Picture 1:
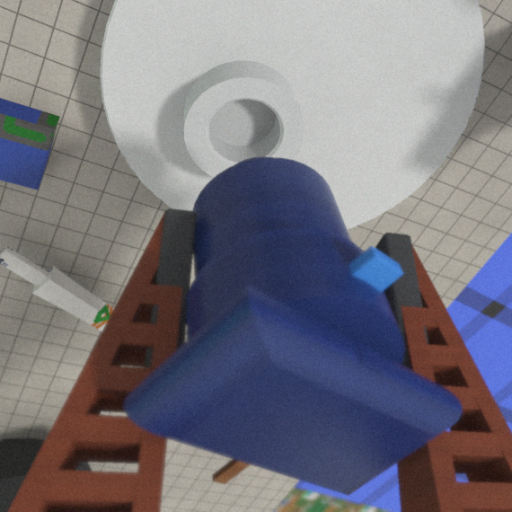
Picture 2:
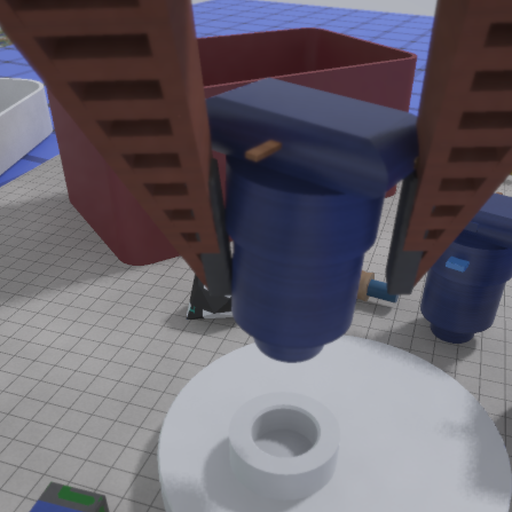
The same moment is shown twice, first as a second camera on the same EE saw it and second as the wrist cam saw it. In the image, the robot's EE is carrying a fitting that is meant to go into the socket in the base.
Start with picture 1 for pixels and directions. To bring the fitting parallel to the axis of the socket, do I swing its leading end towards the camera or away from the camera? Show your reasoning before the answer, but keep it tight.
If it were straight, the fitting would be seen about 35° from end-on
It's seen about 37° from end-on
Its back end leans 37 - 35 = 2° away from the camera, so its leading end points towards the camera
Answer: Away
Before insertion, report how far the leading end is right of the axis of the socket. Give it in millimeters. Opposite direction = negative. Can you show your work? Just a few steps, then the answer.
Leading end at (258, 190), socket at (245, 133)
Gap along the axis ≈ 26.9 mm
Pushed straight in, it lands at (247, 124)
Its miss has a component of 3.4 px right
Scale that way ≈ 4.29 px/mm
Offset = 3.4 / 4.29 = 0.8 mm
Answer: 0.8
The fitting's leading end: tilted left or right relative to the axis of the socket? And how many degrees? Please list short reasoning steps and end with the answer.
Leading end at (258, 190)
50 mm back along its center line: (310, 421)
If it were straight, that would be at (296, 416)
The difference has a component of 13.1 px right
At about 7.95 px/mm, that's 13.1 / 7.95 = 1.6 mm
Its back end leans asin(1.6 / 50) = 2° that way, so its leading end points left
Answer: 2° left
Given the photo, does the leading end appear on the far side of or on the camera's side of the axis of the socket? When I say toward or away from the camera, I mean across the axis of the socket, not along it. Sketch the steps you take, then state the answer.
Picture 1: leading end at (258, 190), socket at (245, 133)
Picture 2: leading end at (289, 340), socket at (284, 430)
Let g be the gap along the axis, d the offset away from picture 1's camera, and s the offset to the right in picture 1
s ≈ 0.8 mm
In picture 1 it looks 11.2 mm out along the axis: 0.49 g + 0.87 d - 0.01 s = 11.2
In picture 2 it looks 20.2 mm out along the axis: 0.69 g - 0.69 d + 0.23 s = 20.2
Solving: g = 26.8 mm, d = -2.2 mm
Answer: Camera's side
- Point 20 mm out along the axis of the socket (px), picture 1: (252, 180)
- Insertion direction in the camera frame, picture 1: [-0.14, -0.56, 0.82]
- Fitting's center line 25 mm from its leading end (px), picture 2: (299, 244)
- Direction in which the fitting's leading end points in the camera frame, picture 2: [-0.06, 0.78, 0.63]
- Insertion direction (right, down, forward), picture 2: [-0.02, 0.79, 0.61]
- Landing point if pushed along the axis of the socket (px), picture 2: (285, 423)
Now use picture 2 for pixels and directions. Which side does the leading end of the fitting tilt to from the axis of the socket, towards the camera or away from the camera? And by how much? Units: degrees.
1° away
